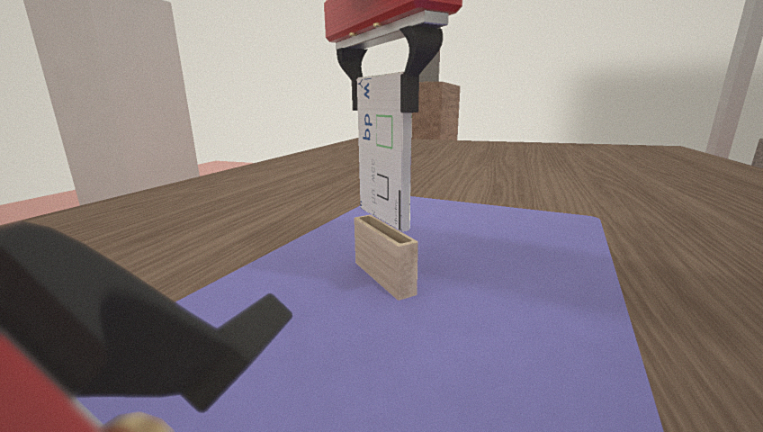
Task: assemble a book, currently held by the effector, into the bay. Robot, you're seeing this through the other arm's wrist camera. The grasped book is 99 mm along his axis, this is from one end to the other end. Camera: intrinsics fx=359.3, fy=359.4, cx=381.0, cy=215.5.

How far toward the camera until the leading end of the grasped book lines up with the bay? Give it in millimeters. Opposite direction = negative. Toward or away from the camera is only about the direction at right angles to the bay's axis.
0.0
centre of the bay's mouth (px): x=383, y=228
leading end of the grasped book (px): x=382, y=218
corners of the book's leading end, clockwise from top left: x=361, y=208, x=367, y=207, x=408, y=230, x=401, y=231
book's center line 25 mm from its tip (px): x=382, y=185
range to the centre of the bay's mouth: 27.0 cm
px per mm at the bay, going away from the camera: 0.5
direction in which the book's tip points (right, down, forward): [0.01, 0.95, 0.31]
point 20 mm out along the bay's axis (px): x=382, y=202
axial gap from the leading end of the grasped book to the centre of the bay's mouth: 7.8 mm
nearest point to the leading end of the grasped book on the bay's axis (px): x=382, y=218
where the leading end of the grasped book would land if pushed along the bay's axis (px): x=383, y=228
